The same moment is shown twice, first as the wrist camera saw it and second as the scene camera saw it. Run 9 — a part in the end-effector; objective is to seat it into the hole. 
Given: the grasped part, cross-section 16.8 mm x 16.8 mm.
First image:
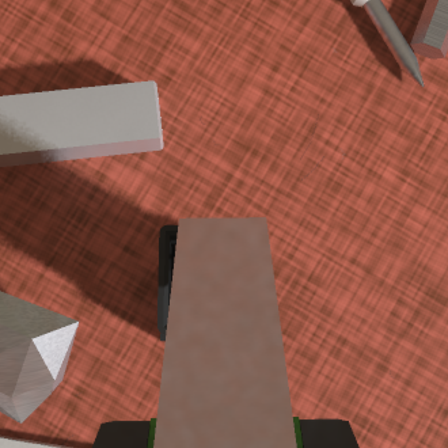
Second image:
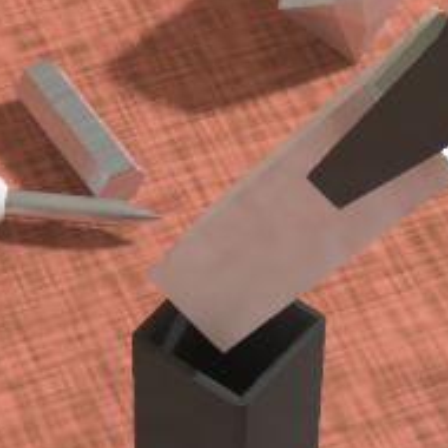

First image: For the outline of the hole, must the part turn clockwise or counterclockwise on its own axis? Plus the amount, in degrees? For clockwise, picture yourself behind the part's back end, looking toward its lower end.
2° clockwise
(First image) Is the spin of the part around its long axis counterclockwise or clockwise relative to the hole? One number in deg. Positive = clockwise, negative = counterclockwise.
-2
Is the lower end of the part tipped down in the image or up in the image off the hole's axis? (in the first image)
Up
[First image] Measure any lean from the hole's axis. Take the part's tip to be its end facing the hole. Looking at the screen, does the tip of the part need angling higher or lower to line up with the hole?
Lower
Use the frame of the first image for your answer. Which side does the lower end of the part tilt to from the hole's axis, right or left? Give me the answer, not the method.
Right
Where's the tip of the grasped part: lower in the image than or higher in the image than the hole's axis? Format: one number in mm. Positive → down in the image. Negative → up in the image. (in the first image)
-4.2
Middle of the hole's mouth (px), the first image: (212, 279)
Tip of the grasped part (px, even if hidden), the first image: (223, 256)
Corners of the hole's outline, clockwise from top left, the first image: (169, 235), (257, 236), (256, 324), (167, 323)
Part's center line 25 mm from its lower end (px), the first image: (223, 313)
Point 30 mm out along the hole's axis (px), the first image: (217, 267)
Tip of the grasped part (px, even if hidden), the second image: (214, 279)
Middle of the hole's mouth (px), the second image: (229, 327)
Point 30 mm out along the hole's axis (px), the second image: (231, 200)
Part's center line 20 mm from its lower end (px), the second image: (266, 237)
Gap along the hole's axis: 6.7 mm
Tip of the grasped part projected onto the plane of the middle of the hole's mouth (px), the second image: (214, 307)
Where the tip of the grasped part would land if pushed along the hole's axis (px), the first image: (221, 259)
